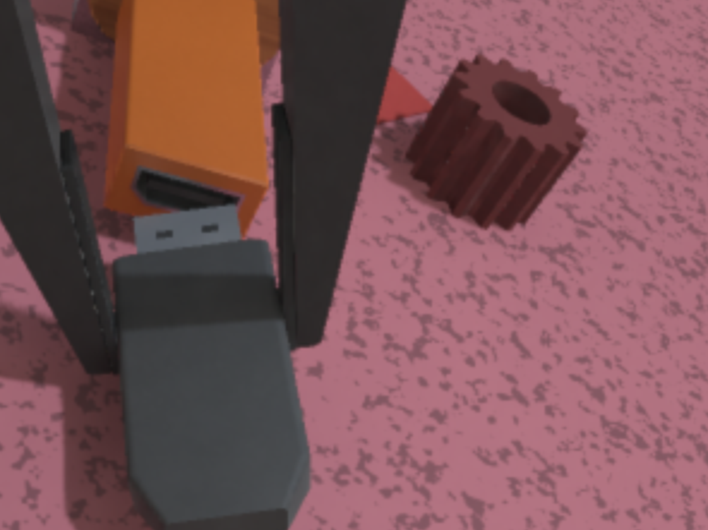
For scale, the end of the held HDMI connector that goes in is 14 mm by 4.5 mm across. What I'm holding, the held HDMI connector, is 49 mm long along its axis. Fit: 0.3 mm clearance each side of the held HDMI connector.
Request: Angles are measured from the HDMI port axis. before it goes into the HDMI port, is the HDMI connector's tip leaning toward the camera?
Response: yes

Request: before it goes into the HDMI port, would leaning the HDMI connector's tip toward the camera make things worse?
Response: yes

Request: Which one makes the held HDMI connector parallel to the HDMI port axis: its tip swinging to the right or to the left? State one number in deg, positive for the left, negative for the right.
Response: -5

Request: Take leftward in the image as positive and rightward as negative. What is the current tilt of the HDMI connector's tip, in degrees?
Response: 5°

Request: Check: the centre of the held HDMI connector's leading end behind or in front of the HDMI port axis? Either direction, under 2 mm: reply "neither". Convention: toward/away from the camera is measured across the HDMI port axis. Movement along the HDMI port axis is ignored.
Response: neither

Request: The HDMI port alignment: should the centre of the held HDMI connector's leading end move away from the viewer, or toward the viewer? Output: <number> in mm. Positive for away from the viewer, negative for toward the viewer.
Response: -0.1

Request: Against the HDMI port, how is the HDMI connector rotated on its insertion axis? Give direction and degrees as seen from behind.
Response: Anticlockwise 24°

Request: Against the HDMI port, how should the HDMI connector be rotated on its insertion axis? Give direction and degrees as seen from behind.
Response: Clockwise 24°

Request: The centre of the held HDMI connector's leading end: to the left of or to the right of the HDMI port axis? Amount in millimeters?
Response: 0.0 mm
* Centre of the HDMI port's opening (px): (185, 197)
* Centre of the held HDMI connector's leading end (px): (186, 222)
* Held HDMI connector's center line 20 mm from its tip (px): (200, 330)
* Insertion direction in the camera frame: [-0.03, -0.80, 0.60]
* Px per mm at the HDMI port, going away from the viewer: 5.7
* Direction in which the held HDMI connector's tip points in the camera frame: [-0.12, -0.82, 0.57]
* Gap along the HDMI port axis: 5.2 mm
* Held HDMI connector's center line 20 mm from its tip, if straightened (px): (185, 326)
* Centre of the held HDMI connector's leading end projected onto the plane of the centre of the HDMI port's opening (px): (186, 197)
